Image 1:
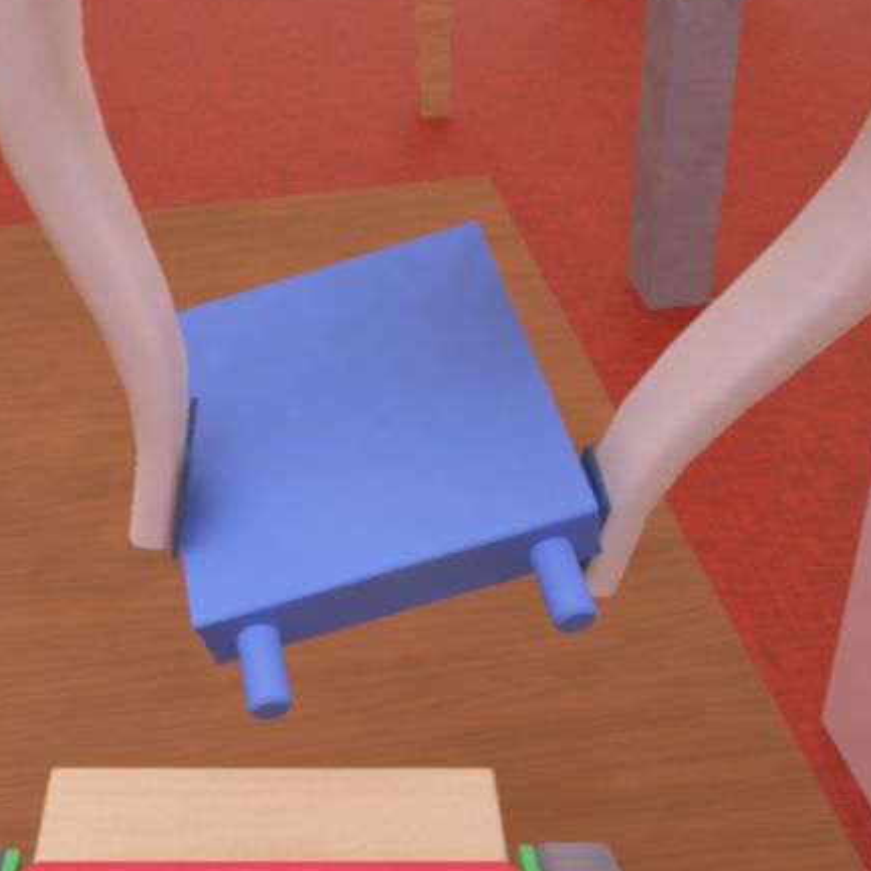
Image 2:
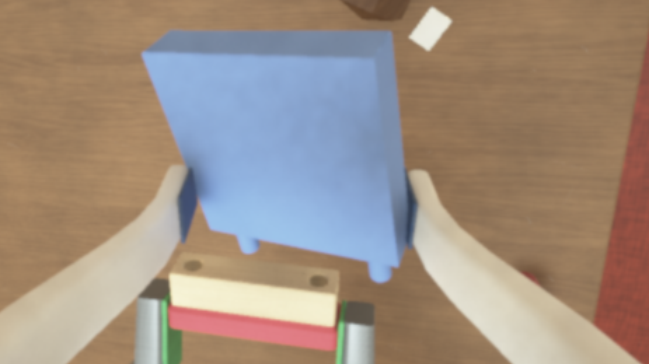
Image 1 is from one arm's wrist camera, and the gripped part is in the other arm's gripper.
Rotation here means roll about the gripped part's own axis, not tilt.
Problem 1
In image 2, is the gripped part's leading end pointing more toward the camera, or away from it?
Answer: Away
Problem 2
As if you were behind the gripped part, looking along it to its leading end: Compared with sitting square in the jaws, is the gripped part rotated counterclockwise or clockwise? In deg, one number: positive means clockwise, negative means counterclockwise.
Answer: 23
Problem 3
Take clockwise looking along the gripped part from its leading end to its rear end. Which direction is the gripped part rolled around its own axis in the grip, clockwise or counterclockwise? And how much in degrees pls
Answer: Counterclockwise, 23°
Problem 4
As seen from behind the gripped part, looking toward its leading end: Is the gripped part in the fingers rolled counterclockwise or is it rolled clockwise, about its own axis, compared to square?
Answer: Clockwise
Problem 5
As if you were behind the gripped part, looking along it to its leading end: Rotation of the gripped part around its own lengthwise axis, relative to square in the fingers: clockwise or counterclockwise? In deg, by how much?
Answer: Clockwise, 23°
